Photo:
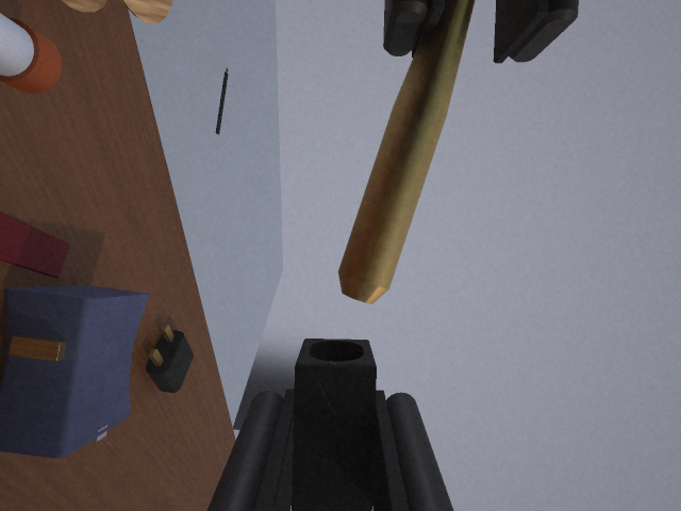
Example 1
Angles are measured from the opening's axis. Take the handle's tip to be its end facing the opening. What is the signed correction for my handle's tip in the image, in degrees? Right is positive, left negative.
17°

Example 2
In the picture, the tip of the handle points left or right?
left

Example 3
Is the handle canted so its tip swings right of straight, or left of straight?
Left

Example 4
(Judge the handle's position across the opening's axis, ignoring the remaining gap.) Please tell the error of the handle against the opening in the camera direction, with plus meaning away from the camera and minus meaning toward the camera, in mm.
-5 mm

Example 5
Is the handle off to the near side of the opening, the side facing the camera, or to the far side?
near

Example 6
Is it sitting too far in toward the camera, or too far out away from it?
Too far in toward the camera

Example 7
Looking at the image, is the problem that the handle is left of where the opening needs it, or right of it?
It's right of it.

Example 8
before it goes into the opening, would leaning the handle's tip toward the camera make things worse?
yes
